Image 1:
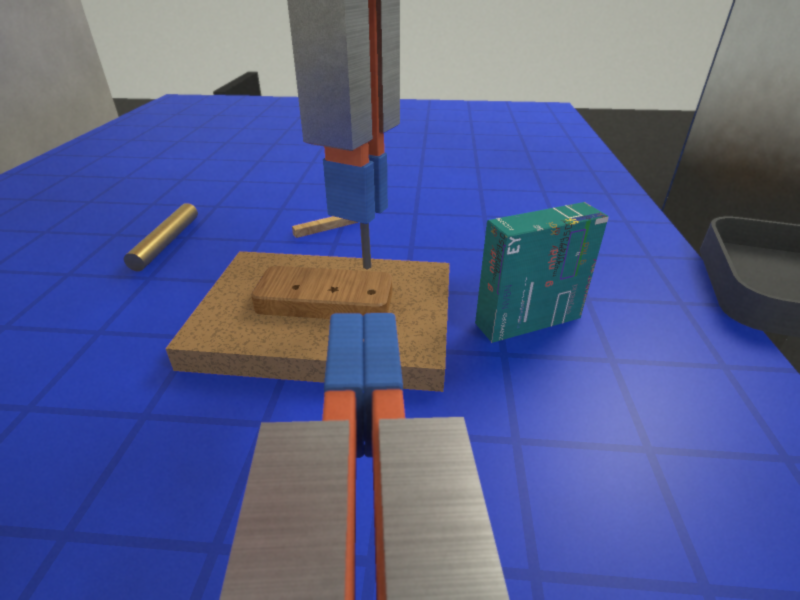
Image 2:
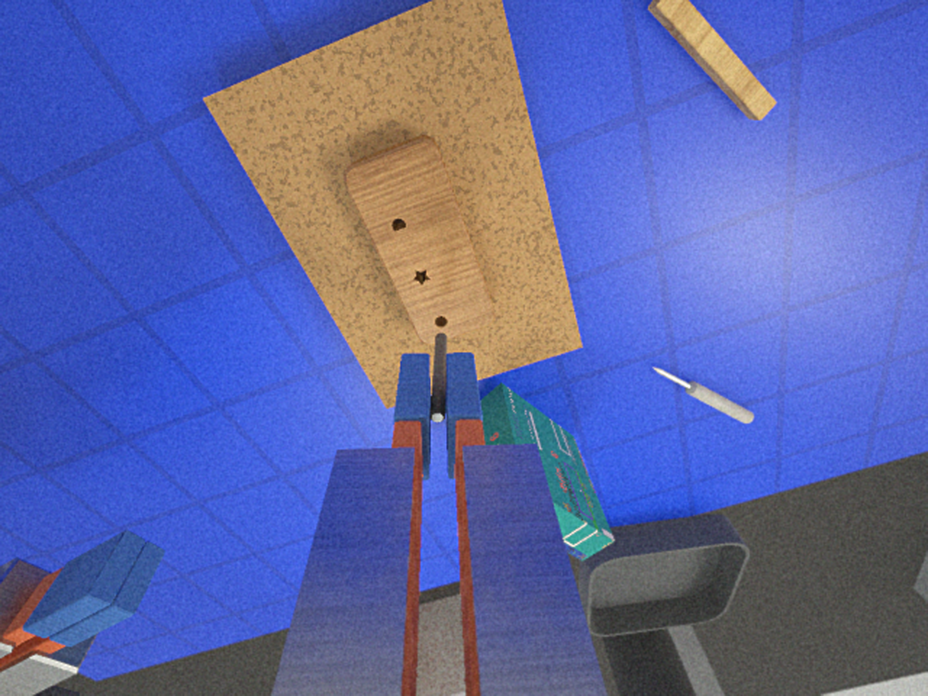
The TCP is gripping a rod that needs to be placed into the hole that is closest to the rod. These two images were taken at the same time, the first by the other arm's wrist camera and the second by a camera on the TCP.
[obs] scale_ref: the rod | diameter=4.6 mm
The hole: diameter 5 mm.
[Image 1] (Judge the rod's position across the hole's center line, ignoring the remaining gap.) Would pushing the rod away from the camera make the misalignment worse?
Yes

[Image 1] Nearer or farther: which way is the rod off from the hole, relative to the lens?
Farther

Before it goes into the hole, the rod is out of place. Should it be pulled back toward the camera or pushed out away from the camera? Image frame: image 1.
Pulled back

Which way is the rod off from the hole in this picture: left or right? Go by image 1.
left

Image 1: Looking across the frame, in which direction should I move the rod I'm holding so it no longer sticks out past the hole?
To the right.

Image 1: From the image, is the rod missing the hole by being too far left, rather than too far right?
Yes
